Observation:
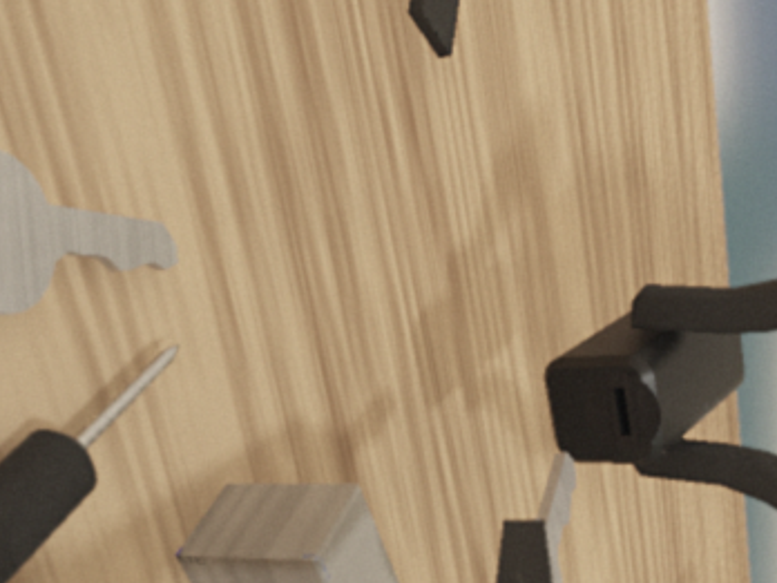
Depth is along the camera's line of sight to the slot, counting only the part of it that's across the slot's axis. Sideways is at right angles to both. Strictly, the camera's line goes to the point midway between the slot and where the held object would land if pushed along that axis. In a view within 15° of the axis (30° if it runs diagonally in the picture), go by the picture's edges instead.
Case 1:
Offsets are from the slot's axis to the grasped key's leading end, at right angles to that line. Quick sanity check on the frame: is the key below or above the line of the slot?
Below
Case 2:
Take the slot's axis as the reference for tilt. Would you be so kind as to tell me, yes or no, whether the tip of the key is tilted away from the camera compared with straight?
Yes
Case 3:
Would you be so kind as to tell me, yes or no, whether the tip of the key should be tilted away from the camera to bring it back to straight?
No
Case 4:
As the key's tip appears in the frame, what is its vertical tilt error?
Tip tilted up
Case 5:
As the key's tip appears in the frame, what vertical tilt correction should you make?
Tip tilted down
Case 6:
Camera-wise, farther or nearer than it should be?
Farther
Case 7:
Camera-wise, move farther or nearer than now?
Nearer
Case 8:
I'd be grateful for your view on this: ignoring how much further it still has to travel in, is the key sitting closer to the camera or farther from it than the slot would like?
farther
